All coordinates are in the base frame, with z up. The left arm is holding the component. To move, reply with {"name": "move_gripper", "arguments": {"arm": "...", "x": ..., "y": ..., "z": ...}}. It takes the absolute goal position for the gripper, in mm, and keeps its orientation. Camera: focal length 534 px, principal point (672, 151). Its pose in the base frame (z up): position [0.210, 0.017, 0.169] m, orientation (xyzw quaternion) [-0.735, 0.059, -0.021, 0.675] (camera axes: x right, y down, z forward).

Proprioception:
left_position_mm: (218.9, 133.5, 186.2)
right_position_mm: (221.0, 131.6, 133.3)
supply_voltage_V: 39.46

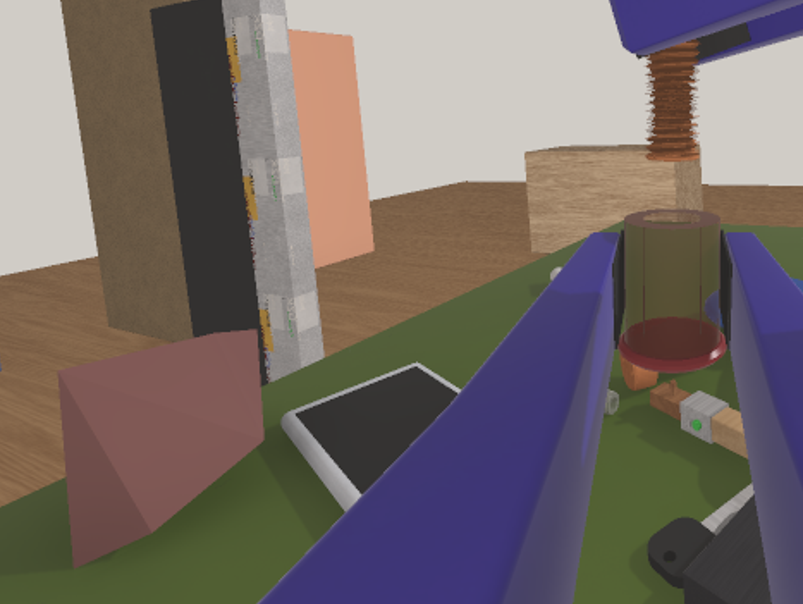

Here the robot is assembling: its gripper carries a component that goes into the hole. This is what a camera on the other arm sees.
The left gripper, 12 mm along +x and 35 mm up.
{"name": "move_gripper", "arguments": {"arm": "left", "x": 230.9, "y": 133.5, "z": 221.2}}
